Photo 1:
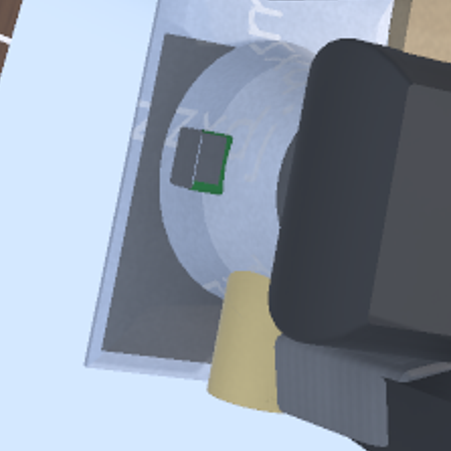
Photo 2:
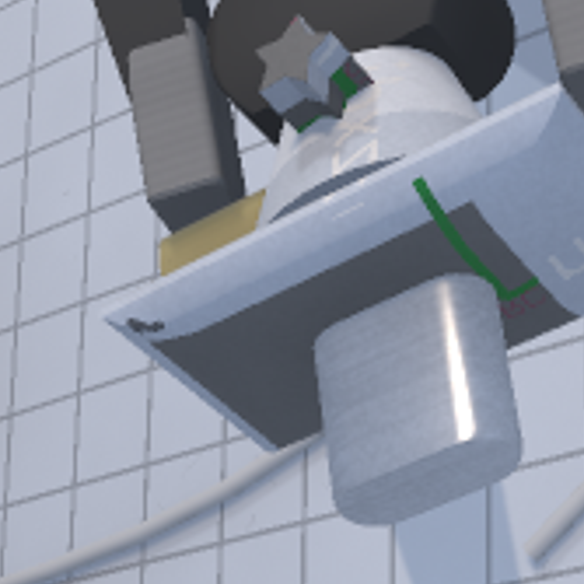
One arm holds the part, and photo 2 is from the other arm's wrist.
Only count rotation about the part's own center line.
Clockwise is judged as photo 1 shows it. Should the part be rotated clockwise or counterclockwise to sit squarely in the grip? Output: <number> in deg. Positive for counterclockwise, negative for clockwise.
+14.2

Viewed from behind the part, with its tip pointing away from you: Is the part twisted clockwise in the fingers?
Yes
